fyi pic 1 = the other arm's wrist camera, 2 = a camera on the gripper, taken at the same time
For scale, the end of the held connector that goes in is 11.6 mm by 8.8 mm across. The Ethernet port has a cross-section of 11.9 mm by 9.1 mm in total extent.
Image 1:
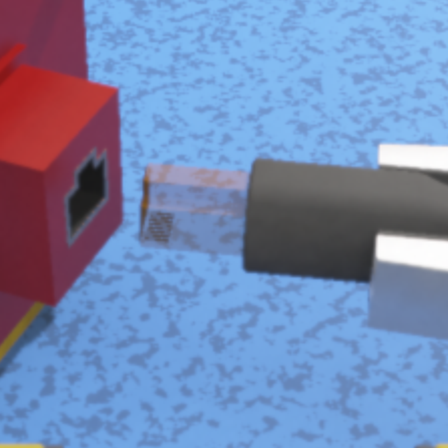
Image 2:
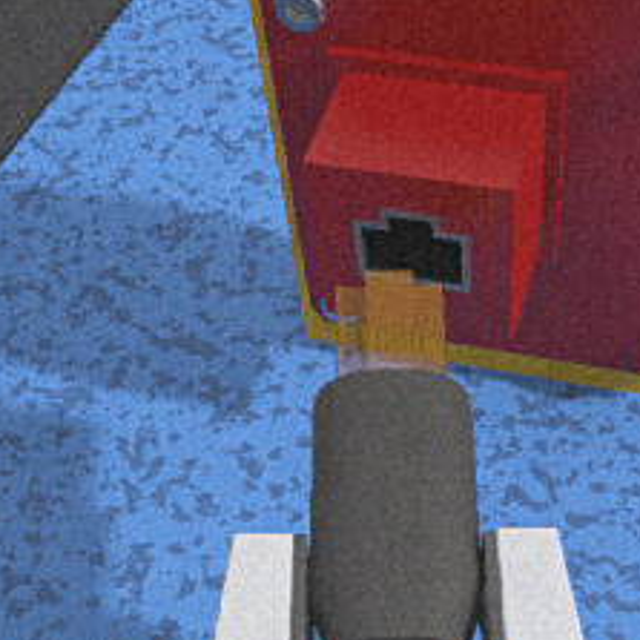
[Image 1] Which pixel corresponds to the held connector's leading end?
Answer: x=144, y=205
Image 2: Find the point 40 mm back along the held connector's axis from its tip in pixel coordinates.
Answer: x=396, y=615
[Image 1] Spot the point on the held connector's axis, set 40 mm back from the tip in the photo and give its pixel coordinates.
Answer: x=419, y=230
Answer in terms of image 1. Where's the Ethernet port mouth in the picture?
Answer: x=87, y=198
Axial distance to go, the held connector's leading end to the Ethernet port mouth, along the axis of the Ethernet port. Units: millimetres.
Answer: 9.3 mm
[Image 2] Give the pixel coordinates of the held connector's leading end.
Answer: x=389, y=305
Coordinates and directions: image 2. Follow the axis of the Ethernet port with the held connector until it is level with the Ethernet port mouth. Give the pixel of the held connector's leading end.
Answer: x=411, y=247
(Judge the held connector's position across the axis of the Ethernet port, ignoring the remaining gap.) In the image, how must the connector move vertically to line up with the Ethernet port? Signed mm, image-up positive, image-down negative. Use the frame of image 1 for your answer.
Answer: -1.1 mm
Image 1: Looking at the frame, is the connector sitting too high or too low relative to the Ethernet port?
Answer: Too high
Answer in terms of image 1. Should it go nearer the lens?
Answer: No
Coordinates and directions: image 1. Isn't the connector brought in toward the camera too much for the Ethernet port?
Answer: Yes
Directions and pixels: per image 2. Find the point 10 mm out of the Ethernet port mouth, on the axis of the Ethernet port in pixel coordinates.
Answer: x=388, y=318
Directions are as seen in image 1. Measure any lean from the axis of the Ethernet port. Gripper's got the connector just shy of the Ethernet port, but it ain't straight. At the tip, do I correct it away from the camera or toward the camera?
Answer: Away
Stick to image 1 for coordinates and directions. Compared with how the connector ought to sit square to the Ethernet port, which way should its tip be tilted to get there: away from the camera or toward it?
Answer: Away from the camera
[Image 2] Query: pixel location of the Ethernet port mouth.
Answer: x=412, y=256
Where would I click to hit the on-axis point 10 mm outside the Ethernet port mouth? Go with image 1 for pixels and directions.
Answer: x=148, y=214
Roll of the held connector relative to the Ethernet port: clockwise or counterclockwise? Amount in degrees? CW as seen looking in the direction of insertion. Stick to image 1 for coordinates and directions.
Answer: clockwise, 3 degrees
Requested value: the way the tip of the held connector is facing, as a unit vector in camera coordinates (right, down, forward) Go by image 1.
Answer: [-1.00, -0.10, 0.02]
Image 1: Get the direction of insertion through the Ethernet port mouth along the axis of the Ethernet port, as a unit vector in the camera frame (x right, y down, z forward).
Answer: [-0.93, -0.29, 0.22]
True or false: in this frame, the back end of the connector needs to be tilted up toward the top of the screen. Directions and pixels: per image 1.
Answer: False
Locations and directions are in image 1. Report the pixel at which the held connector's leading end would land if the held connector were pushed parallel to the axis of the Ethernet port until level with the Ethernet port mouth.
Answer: x=86, y=190
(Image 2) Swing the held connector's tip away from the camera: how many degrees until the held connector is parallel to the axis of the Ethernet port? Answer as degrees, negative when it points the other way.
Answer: -5
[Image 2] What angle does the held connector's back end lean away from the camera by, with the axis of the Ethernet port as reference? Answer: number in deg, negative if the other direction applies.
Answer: -5
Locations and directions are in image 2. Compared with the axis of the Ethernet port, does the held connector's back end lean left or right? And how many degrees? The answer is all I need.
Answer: right, 16 degrees
